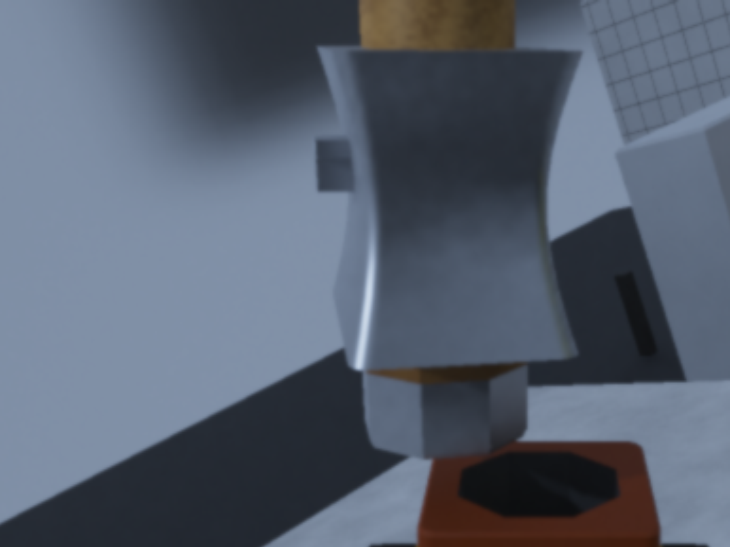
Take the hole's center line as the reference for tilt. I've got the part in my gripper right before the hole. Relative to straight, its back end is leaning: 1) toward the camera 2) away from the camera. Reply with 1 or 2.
2
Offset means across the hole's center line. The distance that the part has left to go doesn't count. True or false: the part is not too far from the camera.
False
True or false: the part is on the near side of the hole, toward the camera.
False
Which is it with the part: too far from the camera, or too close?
Too far from the camera, 1.0 mm.
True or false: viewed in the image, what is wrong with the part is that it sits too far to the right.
False
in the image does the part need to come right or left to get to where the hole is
right
